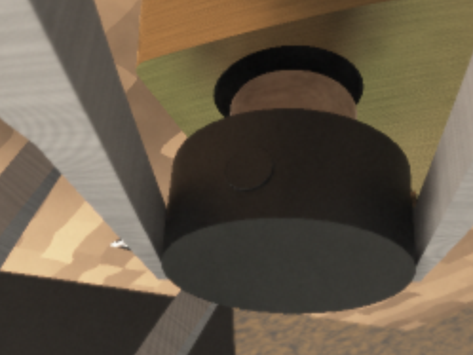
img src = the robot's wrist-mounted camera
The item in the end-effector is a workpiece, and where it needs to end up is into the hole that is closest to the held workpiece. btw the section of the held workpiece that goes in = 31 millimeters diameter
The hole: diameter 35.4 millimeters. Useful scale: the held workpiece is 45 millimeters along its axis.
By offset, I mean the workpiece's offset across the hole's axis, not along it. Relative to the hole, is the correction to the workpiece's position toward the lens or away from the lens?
Toward the lens
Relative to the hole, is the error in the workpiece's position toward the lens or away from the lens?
Away from the lens
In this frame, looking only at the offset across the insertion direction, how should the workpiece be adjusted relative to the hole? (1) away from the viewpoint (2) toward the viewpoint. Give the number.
2
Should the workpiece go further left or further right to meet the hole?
left
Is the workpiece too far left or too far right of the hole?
right
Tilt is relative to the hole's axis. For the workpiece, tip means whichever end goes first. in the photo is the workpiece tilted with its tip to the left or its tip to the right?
right
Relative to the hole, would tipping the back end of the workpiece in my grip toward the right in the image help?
Yes
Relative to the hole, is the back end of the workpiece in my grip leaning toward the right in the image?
No
